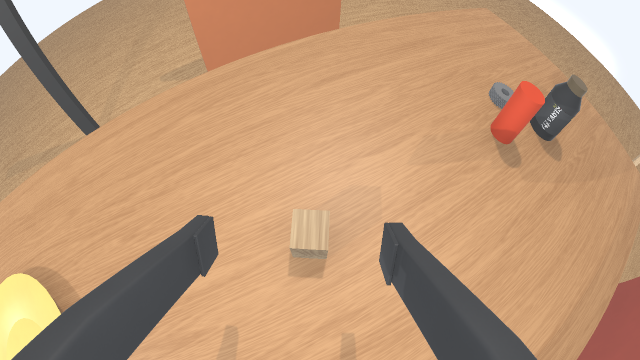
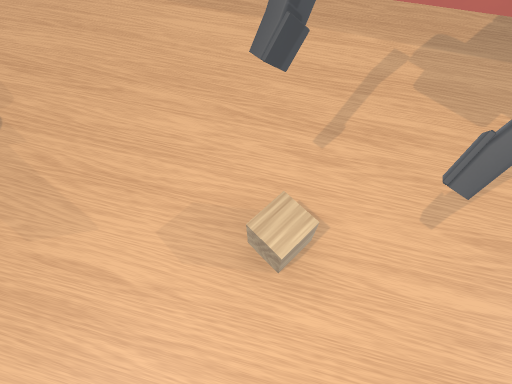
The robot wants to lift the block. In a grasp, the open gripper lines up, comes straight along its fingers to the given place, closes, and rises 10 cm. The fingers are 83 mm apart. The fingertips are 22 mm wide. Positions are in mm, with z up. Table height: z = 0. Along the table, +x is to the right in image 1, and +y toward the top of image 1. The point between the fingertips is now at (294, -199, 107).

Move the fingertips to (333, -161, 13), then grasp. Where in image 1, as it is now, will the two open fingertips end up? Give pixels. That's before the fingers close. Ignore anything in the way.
(302, 224) and (397, 226)

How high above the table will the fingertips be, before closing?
13 mm

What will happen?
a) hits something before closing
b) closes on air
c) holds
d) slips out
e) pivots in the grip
a

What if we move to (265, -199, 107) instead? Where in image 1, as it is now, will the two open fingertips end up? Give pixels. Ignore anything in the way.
(167, 232) and (322, 243)

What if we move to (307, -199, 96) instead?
(245, 242) and (400, 246)
